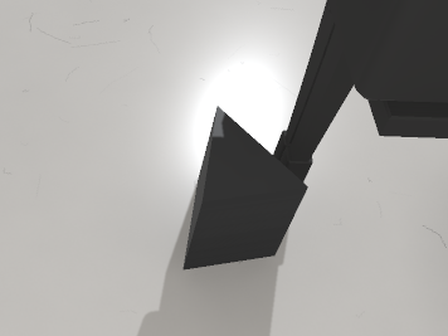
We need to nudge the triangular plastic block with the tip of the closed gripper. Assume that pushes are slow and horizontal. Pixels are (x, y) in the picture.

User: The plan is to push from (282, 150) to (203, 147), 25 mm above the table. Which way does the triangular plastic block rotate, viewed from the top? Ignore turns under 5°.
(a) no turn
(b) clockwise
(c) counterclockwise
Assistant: c
